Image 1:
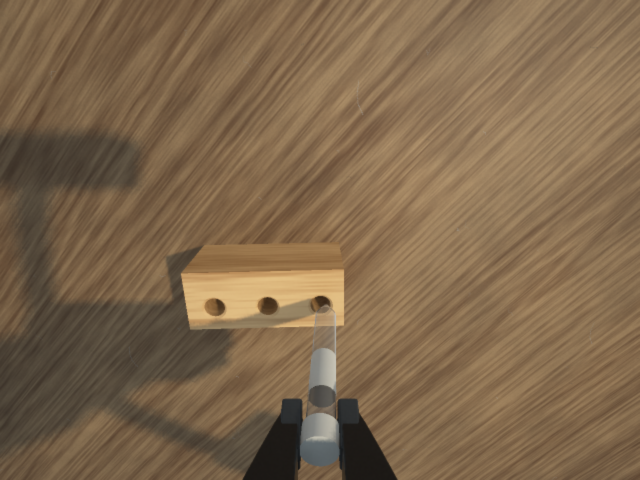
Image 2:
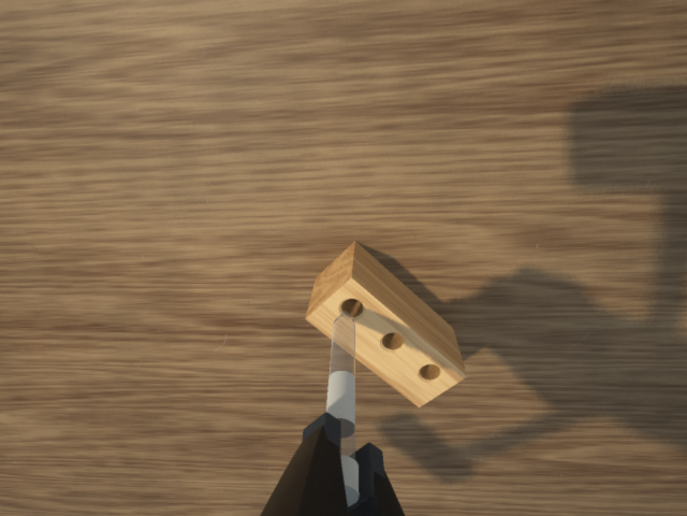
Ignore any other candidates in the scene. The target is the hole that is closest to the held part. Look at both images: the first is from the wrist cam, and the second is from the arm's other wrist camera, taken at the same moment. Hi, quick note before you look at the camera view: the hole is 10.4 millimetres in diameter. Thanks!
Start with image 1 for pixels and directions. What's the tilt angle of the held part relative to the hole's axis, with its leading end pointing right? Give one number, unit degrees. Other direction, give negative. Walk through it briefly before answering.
Leading end at [326, 306]
50 mm back along its center line: [322, 376]
If it were straight, that would be at [330, 376]
The difference has a component of 7.7 px left
At about 2.73 px/mm, that's 7.7 / 2.73 = 2.8 mm
Its back end leans asin(2.8 / 50) = 3° that way, so its leading end points right
Answer: 3
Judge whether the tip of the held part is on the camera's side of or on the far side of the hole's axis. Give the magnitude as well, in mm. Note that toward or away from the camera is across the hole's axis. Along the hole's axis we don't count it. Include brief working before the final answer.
Image 1: leading end at [326, 306], hole at [320, 305]
Image 2: leading end at [344, 313], hole at [352, 309]
Let g be the gap along the axis, d the offset away from image 1's camera, and s the offset to the right in image 1
s ≈ 2.8 mm
In image 1 it looks 0.4 mm out along the axis: 0.5 g + 0.86 d - 0.01 s = 0.4
In image 2 it looks 1.9 mm out along the axis: 0.57 g - 0.65 d - 0.51 s = 1.9
Solving: g = 3.9 mm, d = -1.7 mm
Answer: Camera's side, 1.7 mm
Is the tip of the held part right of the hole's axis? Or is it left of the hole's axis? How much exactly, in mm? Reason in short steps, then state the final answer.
Leading end at [326, 306], hole at [320, 305]
Gap along the axis ≈ 3.9 mm
Pushed straight in, it lands at [325, 302]
Its miss has a component of 5.5 px right
Scale that way ≈ 1.96 px/mm
Offset = 5.5 / 1.96 = 2.8 mm
Answer: Right, 2.8 mm
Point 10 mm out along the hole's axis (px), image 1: [320, 316]
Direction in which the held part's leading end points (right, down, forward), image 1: [0.04, -0.34, 0.94]
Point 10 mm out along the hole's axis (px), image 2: [351, 322]
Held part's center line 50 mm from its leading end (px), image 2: [341, 403]
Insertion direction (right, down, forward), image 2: [0.07, -0.45, 0.89]
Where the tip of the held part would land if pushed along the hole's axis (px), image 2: [345, 308]
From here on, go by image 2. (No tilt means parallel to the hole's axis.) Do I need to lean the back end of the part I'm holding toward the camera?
Yes.
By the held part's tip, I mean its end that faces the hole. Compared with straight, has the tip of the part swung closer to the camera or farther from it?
closer
